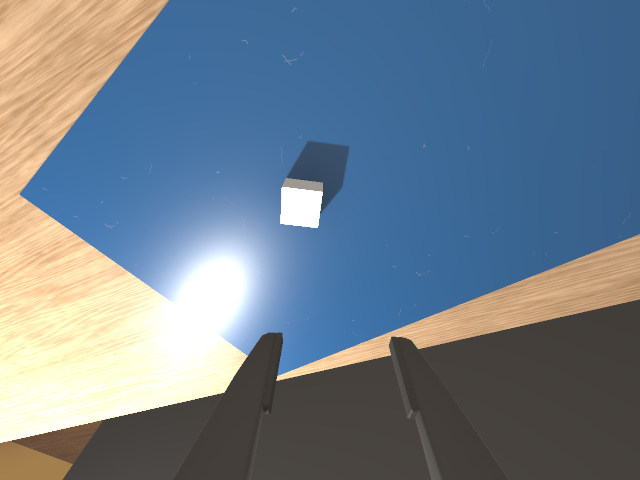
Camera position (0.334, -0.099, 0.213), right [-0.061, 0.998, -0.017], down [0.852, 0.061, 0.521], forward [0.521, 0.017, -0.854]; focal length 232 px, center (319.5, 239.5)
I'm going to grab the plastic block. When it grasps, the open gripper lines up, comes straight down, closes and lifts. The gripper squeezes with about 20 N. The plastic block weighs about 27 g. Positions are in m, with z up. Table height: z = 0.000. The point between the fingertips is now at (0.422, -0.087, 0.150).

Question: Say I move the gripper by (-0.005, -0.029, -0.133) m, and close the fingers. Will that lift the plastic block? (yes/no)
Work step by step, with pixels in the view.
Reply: Open fingertips: (273, 203) and (323, 204)
Their height above the table: 0.017 m
Way in: clear.
The fingers overlap it by 0.009 m from their tips.
Width at the pads: 0.034 m
Once gripped, the pads press on it about 5° from head-on.
Weight: about 27 g
Center of mass: (301, 202), 0.001 m horizontally from the middle of where it's gripped
The pads can hold that.
Answer: yes
